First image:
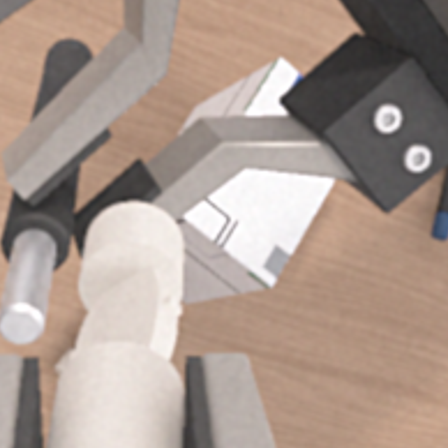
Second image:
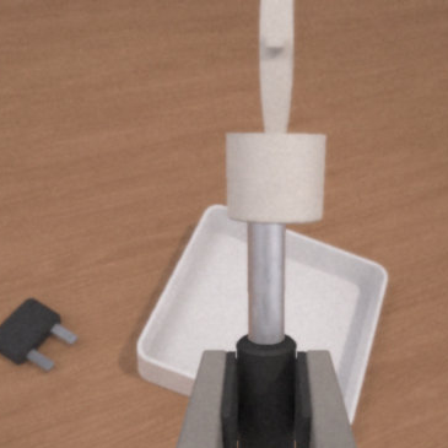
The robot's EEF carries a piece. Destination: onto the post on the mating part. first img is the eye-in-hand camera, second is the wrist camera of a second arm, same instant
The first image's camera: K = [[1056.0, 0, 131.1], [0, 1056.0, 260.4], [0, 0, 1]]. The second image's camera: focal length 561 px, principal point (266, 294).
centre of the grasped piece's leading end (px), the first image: (134, 244)
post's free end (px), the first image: (20, 326)
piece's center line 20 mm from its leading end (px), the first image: (125, 337)
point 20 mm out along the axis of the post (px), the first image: (1, 423)
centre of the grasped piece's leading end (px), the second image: (274, 217)
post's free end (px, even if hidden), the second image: (266, 213)
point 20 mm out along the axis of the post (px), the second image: (266, 78)
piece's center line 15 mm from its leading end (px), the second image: (277, 88)
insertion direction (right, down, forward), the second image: [0.00, 0.95, 0.30]
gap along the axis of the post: 2.6 mm
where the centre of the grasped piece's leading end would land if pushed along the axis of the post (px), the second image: (274, 238)
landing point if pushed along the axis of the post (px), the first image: (134, 234)

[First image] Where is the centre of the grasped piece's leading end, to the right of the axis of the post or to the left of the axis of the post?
right

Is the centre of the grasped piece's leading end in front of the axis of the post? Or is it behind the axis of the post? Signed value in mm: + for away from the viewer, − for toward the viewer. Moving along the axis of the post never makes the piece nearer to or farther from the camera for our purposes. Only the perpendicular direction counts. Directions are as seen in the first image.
-15.2

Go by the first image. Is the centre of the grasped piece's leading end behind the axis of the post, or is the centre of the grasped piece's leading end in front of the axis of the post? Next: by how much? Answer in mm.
15.2 mm in front

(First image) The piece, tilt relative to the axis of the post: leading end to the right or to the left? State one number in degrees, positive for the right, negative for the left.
2

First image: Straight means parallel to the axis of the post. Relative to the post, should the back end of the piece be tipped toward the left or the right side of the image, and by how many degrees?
Toward the right side, 2 degrees

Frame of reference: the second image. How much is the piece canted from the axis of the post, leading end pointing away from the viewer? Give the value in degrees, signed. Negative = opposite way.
-2

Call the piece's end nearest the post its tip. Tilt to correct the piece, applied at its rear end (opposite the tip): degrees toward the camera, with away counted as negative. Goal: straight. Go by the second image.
2°

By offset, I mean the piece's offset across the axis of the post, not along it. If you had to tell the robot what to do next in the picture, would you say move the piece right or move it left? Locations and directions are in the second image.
I'd say move it left.

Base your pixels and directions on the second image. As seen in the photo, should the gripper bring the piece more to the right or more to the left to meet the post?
It should bring it more to the left.
